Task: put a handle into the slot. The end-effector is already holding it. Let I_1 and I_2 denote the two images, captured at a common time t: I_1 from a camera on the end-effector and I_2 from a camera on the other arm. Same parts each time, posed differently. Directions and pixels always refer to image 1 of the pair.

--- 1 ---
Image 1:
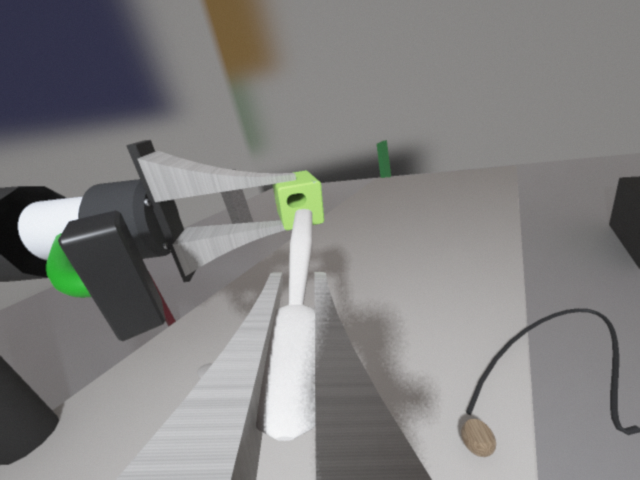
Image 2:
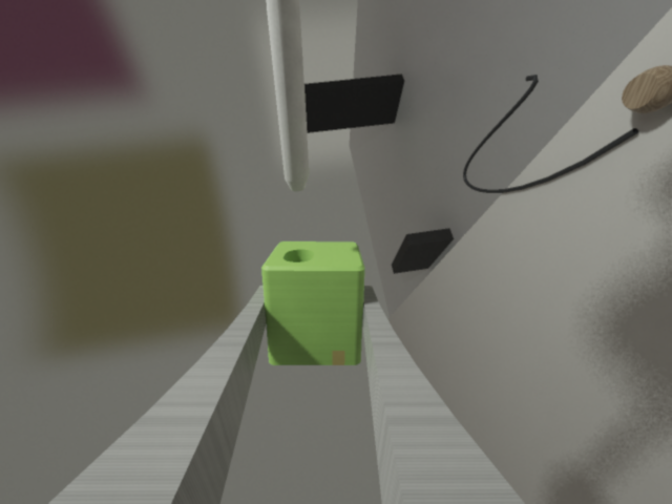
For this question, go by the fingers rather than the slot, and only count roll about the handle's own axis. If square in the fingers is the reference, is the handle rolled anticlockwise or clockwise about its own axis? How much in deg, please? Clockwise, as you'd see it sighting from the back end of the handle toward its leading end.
0.0°
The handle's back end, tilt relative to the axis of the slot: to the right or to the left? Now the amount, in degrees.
left, 15.0°
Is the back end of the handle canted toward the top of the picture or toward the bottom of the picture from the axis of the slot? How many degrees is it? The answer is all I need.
down, 0.5°
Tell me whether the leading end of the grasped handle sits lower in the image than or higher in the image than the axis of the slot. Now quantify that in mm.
lower, 1 mm
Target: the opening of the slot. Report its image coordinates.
(296, 200)
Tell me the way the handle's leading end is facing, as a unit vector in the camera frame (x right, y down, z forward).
[-0.02, -0.46, 0.89]

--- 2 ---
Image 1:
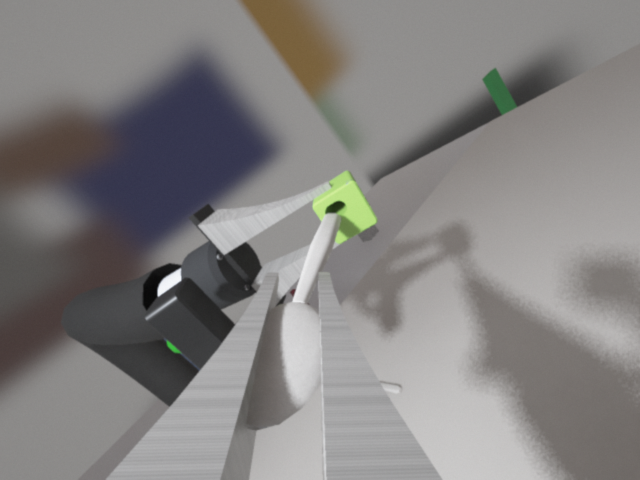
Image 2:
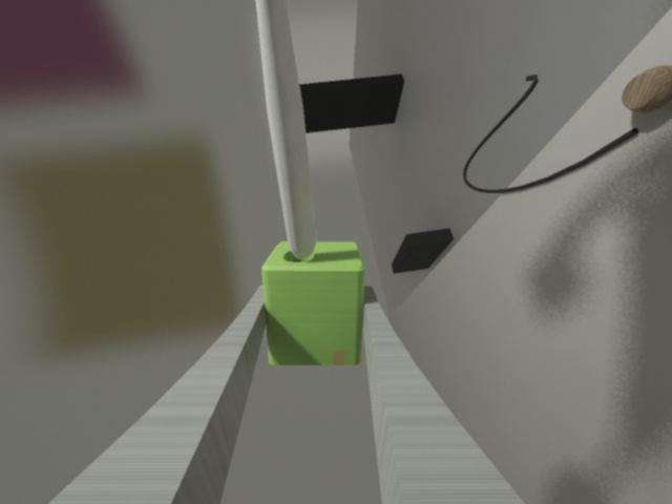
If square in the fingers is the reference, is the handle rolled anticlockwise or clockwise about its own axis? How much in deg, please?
anticlockwise, 2.1°
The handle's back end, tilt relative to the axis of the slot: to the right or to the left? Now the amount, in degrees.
left, 9.6°
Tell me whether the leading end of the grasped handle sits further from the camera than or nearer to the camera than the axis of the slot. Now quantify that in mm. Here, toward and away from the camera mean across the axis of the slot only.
further, 4 mm
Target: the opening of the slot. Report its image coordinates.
(335, 210)
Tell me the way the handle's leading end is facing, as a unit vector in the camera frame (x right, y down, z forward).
[0.18, -0.42, 0.89]
